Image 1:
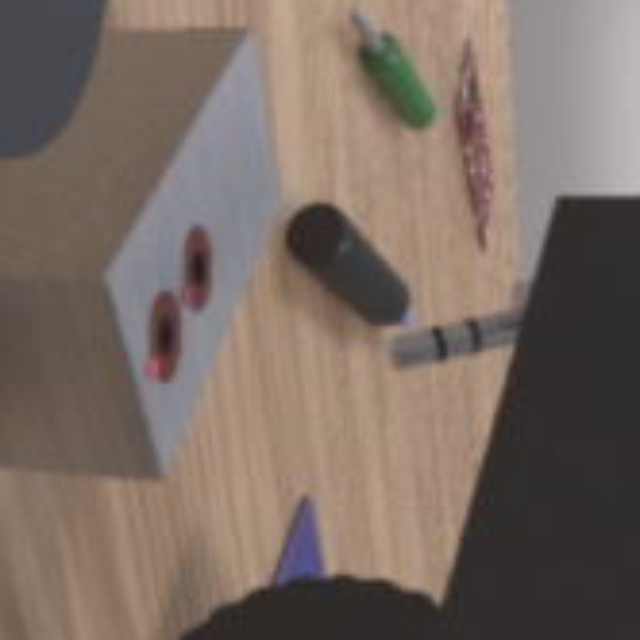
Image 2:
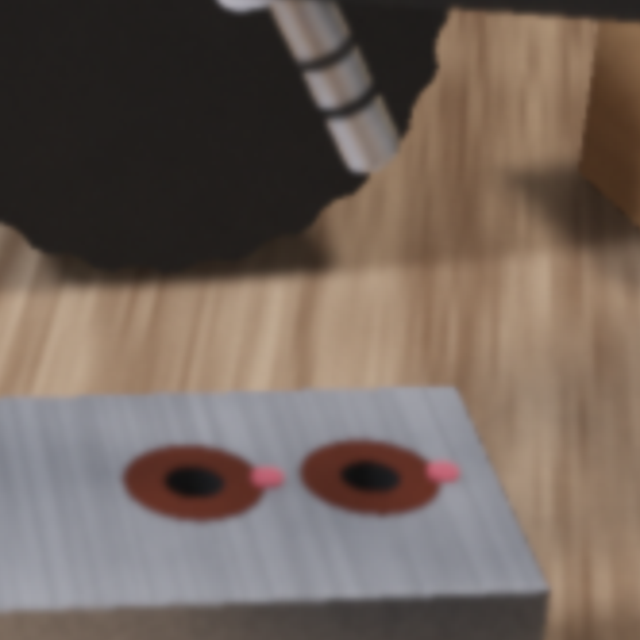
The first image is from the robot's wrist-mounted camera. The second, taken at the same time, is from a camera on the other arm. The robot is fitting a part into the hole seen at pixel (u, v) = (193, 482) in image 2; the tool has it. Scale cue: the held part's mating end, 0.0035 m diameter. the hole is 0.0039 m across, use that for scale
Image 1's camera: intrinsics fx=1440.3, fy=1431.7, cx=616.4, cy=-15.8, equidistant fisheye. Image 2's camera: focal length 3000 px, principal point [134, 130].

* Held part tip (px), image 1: [389, 355]
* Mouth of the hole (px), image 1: [197, 268]
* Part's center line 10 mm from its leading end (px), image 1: [488, 332]
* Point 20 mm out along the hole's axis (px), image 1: [388, 272]
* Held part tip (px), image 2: [378, 160]
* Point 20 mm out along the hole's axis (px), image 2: [215, 203]
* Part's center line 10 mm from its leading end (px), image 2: [312, 25]
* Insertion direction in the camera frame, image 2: [-0.06, 0.90, 0.43]
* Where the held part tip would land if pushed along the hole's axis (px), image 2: [347, 459]
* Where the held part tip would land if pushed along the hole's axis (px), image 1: [172, 348]

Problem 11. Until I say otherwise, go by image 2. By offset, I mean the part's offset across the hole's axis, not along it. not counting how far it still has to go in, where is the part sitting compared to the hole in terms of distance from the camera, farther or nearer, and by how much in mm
farther, 5 mm

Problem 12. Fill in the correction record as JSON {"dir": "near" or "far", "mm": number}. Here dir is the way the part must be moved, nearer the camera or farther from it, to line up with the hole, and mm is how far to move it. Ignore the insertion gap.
{"dir": "near", "mm": 5}

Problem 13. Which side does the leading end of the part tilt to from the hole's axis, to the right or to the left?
Right

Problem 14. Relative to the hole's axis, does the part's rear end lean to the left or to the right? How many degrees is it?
28 deg left

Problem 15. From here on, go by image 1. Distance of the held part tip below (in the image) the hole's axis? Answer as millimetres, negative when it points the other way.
8
